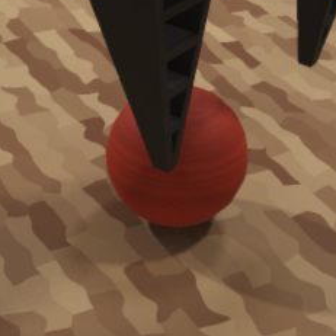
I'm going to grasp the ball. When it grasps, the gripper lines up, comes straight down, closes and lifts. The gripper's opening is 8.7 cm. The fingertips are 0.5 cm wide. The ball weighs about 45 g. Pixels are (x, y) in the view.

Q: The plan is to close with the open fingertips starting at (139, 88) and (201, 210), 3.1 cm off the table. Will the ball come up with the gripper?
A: Yes.
